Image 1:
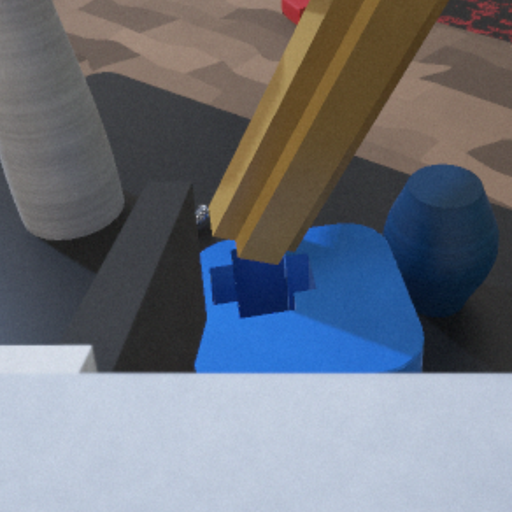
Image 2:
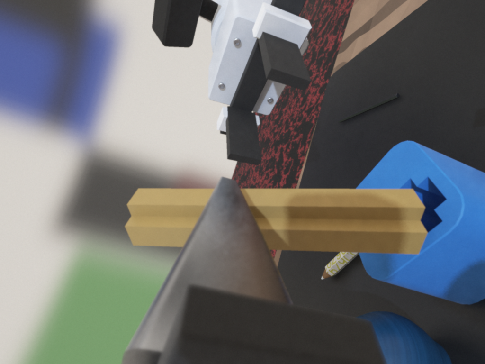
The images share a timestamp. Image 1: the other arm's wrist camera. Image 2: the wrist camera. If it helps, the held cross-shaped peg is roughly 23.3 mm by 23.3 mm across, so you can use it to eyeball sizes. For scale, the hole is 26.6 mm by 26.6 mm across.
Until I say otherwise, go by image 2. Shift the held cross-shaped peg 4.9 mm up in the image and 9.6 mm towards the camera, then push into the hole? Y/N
No. That move goes the wrong way. Swing the held cross-shaped peg's back end 21 degrees up in the image and 19 degrees towards the camera, pivoting on its tip. Roll it 3 degrees clockwise, as seen from its back end. Move the held cross-shaped peg 4.9 mm up in the image and 9.6 mm away from the camera. Then slide it straight in.
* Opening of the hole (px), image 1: (262, 278)
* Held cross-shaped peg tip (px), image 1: (252, 229)
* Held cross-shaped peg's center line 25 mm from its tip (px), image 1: (290, 159)
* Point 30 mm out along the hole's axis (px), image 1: (250, 185)
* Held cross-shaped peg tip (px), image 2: (410, 221)
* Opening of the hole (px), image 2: (412, 209)
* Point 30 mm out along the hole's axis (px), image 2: (354, 187)
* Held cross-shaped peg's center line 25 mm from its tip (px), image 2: (343, 220)
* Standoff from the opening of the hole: 7.9 mm
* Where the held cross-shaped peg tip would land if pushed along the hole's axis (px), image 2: (426, 226)
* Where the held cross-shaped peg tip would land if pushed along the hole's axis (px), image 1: (254, 252)
